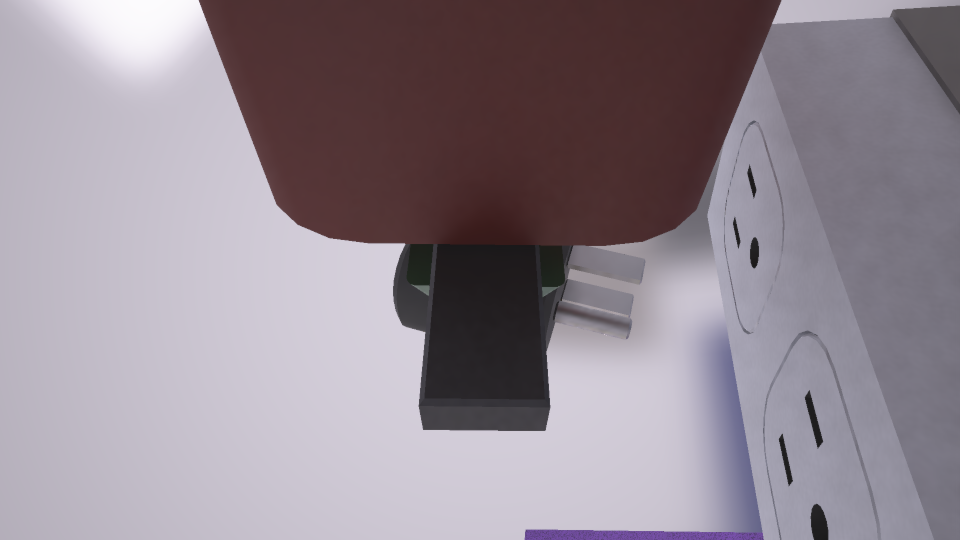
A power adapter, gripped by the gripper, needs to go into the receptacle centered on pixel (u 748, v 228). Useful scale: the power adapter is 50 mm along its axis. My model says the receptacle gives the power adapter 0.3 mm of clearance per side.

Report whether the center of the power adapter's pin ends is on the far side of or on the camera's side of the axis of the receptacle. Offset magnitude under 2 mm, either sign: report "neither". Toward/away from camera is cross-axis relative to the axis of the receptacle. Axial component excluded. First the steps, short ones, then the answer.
Tip at (634, 308), receptacle at (748, 228)
Gap along the axis ≈ 17.8 mm
Pushed straight in, it lands at (720, 310)
Its miss has a component of 26.1 px away from the camera
Scale that way ≈ 1.31 px/mm
Offset = 26.1 / 1.31 = 19.9 mm
Answer: Far side
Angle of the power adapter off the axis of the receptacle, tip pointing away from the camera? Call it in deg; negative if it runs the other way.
-1
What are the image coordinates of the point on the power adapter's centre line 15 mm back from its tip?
(566, 291)
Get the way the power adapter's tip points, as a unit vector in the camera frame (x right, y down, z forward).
[0.95, 0.23, -0.20]
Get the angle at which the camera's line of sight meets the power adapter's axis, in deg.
86 deg
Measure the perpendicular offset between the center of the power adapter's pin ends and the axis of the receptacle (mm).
25.5 mm
